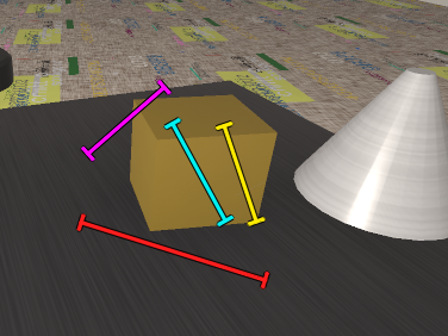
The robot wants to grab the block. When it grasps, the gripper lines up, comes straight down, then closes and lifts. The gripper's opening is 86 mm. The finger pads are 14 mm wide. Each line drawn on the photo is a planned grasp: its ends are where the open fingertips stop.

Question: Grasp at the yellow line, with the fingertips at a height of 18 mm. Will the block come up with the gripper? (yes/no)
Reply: yes
